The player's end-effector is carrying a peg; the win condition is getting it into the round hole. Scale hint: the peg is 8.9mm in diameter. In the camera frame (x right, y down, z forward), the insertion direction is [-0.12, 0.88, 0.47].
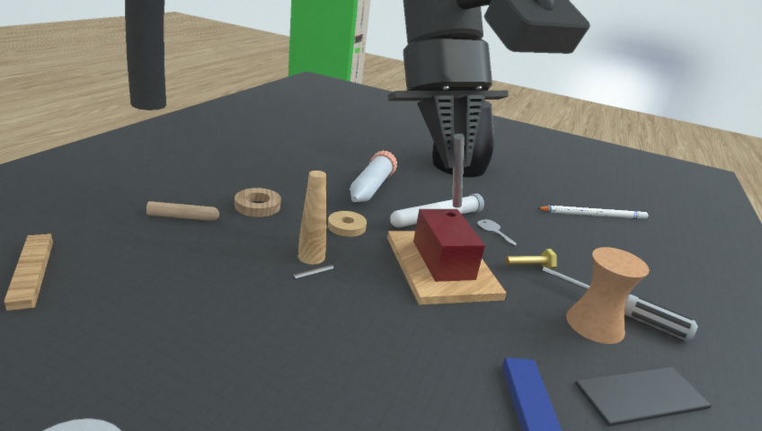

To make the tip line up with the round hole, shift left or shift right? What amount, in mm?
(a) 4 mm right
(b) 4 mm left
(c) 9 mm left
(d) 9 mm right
b

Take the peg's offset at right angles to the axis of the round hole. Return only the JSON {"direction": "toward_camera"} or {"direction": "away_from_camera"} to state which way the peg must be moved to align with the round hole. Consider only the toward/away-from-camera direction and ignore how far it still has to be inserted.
{"direction": "toward_camera"}

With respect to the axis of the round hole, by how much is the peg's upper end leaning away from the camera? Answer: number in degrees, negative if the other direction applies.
-13.3

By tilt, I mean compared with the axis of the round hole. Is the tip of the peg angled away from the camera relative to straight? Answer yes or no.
yes

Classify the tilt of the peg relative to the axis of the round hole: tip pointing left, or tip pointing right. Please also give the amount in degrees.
8.5 degrees right

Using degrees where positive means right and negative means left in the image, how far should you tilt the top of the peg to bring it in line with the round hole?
8.5°
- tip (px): (457, 205)
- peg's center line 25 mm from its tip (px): (457, 183)
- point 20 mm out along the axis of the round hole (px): (454, 194)
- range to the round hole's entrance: 48.9 cm
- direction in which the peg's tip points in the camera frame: [0.07, 0.77, 0.63]
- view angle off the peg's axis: 51.9 degrees
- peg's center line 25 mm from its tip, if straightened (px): (462, 180)
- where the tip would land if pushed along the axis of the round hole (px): (455, 211)
